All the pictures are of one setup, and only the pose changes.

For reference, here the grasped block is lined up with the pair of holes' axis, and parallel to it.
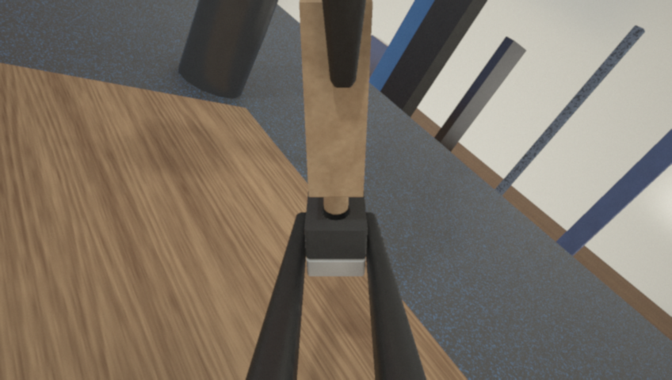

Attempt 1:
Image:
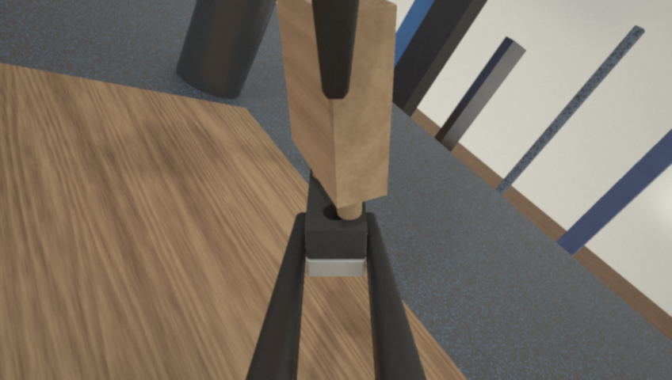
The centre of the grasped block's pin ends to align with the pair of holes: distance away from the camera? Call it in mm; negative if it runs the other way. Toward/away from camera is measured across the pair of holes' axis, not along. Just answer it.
3
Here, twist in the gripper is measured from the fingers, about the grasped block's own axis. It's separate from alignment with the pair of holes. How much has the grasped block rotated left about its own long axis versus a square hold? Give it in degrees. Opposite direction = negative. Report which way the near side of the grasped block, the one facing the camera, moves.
-22
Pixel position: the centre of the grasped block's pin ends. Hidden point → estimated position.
[335, 192]
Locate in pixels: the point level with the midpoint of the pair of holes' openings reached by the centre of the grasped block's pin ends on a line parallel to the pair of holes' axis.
[335, 193]
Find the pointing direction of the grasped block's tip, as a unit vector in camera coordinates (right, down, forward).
[0.03, 0.81, 0.59]

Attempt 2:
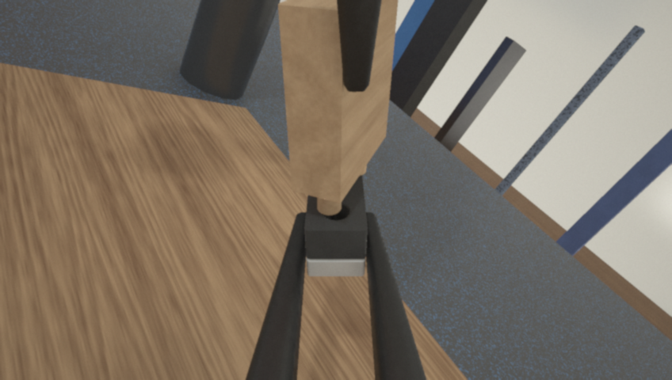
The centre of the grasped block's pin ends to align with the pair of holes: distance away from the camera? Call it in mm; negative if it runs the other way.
0
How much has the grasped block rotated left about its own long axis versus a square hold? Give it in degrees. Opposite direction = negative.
23
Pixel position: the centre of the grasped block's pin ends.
[343, 188]
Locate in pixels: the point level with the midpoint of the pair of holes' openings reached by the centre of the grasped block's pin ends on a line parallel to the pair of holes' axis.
[343, 189]
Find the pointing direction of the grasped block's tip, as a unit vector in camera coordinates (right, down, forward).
[-0.01, 0.81, 0.59]

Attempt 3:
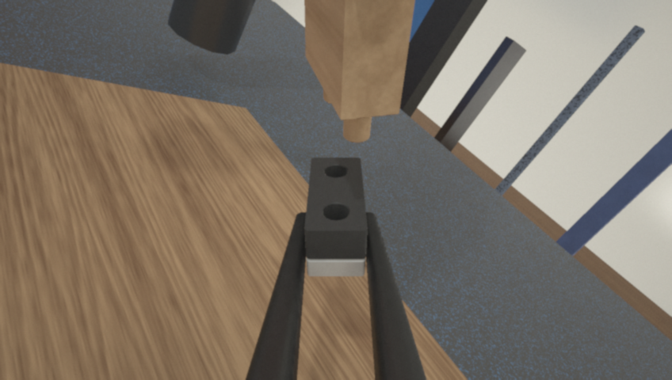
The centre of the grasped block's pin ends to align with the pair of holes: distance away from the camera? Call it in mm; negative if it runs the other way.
-2
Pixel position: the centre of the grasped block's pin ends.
[344, 116]
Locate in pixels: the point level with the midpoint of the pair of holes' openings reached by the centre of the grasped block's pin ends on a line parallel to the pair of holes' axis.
[343, 187]
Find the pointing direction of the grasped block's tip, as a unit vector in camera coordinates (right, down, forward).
[-0.03, 0.78, 0.63]

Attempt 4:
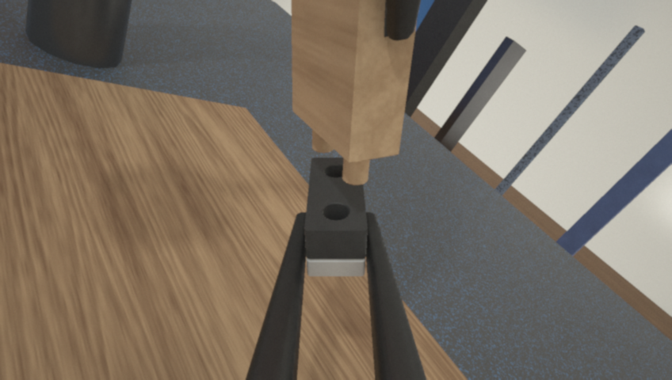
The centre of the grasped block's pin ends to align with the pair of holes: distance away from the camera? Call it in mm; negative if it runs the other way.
2
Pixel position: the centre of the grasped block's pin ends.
[337, 163]
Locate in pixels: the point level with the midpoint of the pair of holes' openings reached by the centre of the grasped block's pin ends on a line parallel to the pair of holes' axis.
[337, 192]
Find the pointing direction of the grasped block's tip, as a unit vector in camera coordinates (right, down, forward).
[-0.04, 0.87, 0.50]

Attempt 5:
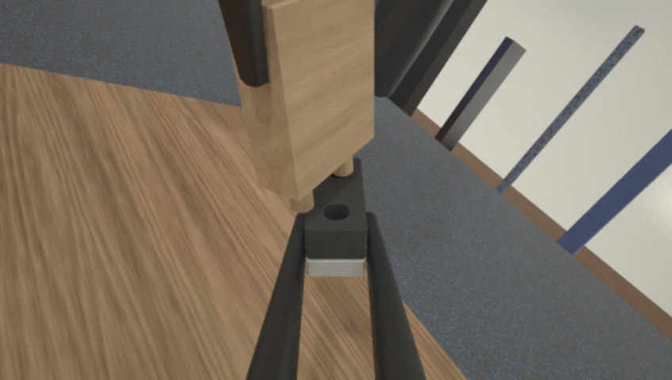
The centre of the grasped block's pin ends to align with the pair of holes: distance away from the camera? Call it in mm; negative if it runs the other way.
0
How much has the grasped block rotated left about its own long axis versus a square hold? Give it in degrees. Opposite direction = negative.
0
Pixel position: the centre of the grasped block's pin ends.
[323, 188]
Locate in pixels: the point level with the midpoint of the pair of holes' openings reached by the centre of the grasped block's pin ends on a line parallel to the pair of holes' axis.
[323, 189]
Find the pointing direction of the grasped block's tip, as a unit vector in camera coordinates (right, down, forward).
[0.05, 0.81, 0.58]

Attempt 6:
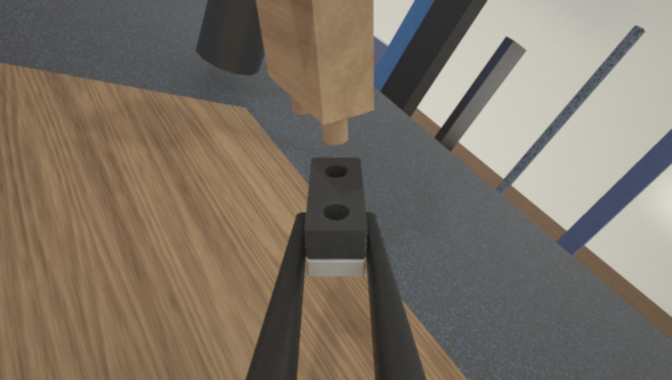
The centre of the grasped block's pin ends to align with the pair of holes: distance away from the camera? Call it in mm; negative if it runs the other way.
-6
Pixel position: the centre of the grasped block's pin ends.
[318, 124]
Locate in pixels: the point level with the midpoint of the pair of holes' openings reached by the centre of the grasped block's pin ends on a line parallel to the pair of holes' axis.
[320, 180]
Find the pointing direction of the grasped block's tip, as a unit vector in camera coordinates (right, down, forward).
[0.06, 0.80, 0.60]

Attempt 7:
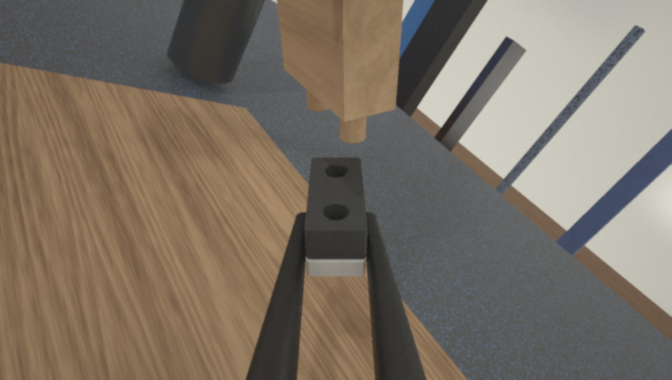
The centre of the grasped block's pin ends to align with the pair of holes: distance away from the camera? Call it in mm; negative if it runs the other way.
-4
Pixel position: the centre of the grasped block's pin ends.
[334, 121]
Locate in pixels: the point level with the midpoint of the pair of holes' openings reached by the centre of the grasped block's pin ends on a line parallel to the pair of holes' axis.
[334, 184]
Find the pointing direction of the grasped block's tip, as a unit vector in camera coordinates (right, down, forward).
[0.02, 0.80, 0.60]
